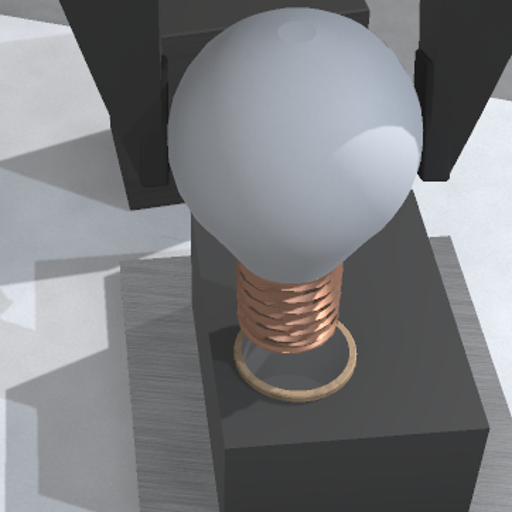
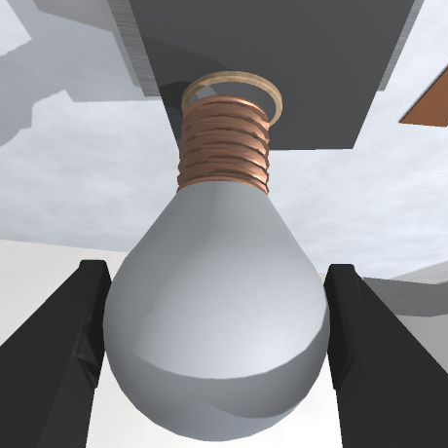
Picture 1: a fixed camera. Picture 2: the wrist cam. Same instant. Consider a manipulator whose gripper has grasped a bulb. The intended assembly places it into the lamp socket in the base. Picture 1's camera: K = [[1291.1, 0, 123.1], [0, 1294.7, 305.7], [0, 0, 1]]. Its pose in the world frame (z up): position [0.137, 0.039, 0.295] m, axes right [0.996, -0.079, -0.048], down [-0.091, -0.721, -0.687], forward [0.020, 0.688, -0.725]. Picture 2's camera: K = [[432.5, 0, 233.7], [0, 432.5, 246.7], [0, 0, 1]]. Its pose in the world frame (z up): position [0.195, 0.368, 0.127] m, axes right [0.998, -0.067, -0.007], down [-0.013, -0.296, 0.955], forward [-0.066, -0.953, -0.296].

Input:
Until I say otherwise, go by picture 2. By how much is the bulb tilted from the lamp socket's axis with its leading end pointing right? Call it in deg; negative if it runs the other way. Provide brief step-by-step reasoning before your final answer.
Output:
Leading end at (225, 119)
50 mm back along its center line: (219, 287)
If it were straight, that would be at (223, 287)
The difference has a component of 4.2 px left
At about 3.85 px/mm, that's 4.2 / 3.85 = 1.1 mm
Its tail end leans asin(1.1 / 50) = 1° that way, so its leading end points right
Answer: 1
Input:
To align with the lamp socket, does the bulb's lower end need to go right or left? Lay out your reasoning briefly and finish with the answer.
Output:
Leading end at (225, 119), lamp socket at (231, 110)
Gap along the axis ≈ 6.4 mm
Pushed straight in, it lands at (225, 101)
Its miss has a component of 6.0 px left
Scale that way ≈ 3.3 px/mm
Offset = 6.0 / 3.3 = 1.8 mm
Answer: Right
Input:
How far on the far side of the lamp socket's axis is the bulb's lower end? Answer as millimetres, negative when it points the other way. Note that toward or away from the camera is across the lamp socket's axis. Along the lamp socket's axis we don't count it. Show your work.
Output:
Picture 2: leading end at (225, 119), lamp socket at (231, 110)
Picture 1: leading end at (287, 318), lamp socket at (295, 349)
Let g be the gap along the axis, d the offset away from picture 2's camera, and s the offset to the right in picture 2
s ≈ -1.8 mm
In picture 2 it looks 2.6 mm out along the axis: 0.82 g + 0.57 d = 2.6
In picture 1 it looks 7.6 mm out along the axis: 0.66 g - 0.74 d + 0.1 s = 7.6
Solving: g = 6.5 mm, d = -4.7 mm
Answer: -4.7
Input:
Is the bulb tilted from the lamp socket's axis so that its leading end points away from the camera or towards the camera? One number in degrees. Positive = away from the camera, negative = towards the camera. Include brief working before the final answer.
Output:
If it were straight, the bulb would be seen about 56° from end-on
It's seen about 56° from end-on
Its tail end leans 56 - 56 = 0°
Answer: 0
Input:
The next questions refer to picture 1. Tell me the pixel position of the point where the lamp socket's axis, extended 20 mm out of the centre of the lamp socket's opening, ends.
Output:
(299, 294)
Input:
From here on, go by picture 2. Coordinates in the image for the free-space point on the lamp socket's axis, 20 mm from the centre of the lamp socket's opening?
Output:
(231, 169)
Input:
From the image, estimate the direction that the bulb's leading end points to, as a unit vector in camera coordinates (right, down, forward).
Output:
[0.03, -0.95, 0.30]
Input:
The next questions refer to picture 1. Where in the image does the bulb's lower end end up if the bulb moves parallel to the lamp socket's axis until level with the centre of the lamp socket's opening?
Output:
(286, 335)
